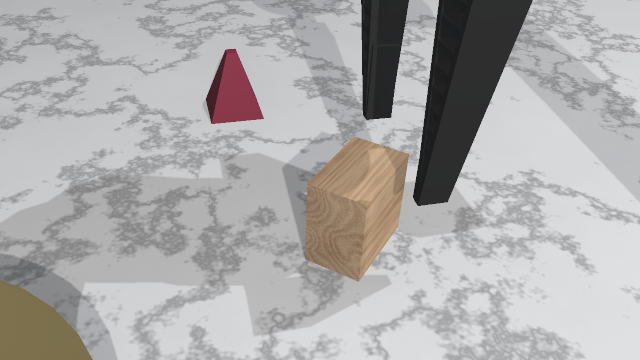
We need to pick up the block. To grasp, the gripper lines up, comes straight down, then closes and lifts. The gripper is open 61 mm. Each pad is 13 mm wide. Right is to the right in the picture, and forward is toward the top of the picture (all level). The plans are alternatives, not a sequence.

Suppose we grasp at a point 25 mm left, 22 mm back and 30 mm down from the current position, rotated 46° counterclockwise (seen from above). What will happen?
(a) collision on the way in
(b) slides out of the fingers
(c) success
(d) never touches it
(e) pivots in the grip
c

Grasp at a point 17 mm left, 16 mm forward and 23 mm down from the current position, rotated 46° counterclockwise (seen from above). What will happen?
It's held firmly, and lifts cleanly.

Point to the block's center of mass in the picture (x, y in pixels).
(356, 206)

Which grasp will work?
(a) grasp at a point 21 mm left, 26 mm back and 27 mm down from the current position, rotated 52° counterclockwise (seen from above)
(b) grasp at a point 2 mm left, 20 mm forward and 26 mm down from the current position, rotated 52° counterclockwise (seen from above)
(a)

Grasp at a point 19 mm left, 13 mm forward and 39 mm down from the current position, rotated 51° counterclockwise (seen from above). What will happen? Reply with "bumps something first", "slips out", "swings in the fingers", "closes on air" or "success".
success

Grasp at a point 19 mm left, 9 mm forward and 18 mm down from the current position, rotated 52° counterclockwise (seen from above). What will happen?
It's held firmly, and lifts cleanly.

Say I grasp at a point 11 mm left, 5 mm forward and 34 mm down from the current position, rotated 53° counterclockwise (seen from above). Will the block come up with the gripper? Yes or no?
Yes

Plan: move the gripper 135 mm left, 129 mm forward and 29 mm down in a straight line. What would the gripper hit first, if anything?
The block
